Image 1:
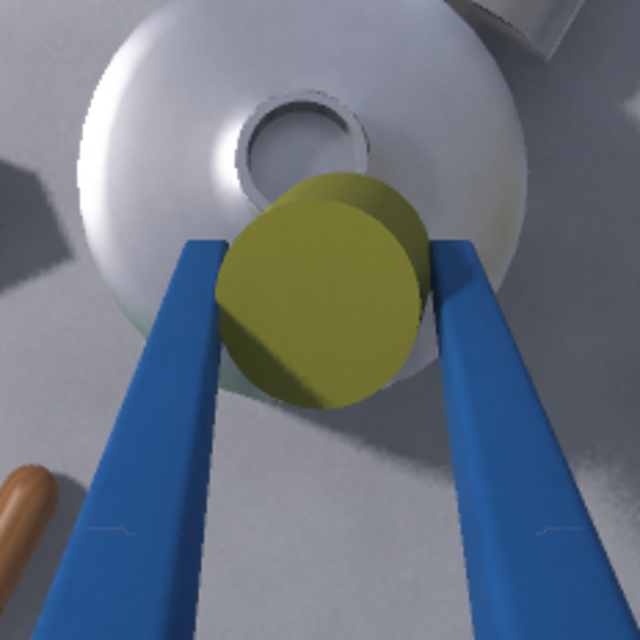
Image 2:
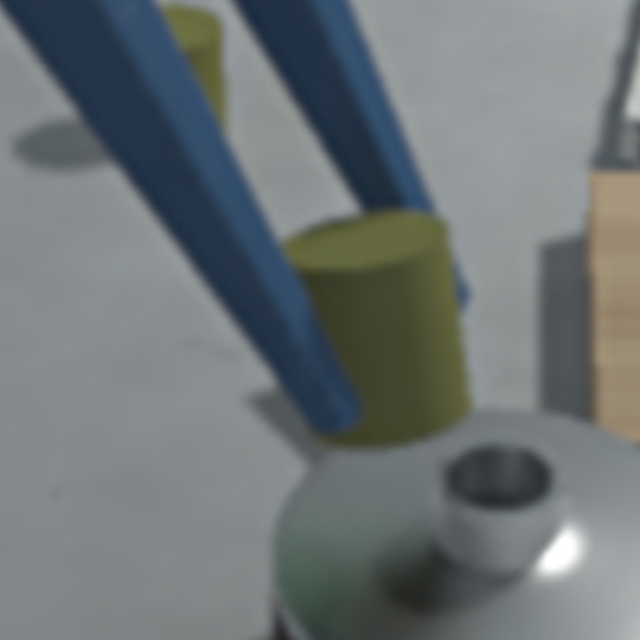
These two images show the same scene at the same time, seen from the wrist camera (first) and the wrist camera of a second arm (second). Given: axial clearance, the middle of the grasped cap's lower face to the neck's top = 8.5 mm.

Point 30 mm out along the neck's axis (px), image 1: [300, 120]
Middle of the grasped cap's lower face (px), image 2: [390, 415]
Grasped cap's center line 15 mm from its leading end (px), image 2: [374, 313]
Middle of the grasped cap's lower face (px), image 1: [343, 262]

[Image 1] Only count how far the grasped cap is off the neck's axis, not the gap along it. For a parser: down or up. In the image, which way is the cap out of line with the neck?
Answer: down

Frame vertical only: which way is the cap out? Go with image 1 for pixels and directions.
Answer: Toward the bottom
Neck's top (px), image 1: [302, 156]

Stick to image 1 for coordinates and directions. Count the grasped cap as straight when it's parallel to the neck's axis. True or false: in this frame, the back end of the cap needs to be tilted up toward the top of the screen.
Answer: True

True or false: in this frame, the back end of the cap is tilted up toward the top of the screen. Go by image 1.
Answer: False
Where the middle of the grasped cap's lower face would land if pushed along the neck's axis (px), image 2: [389, 464]
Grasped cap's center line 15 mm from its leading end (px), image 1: [328, 285]
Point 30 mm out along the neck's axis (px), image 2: [509, 296]
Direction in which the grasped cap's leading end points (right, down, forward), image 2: [0.12, 0.94, 0.33]

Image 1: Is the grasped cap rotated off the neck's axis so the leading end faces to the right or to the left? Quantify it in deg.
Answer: 8° right

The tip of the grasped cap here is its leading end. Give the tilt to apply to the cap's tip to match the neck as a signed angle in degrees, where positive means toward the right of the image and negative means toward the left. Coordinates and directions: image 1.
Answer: -8°
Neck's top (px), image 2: [500, 477]

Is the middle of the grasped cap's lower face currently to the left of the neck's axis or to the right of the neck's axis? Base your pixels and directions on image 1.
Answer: Right

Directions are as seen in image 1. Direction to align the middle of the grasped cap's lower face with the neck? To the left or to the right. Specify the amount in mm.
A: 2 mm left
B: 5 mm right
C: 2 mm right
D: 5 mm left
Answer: D
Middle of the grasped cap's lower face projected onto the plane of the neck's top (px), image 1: [342, 267]
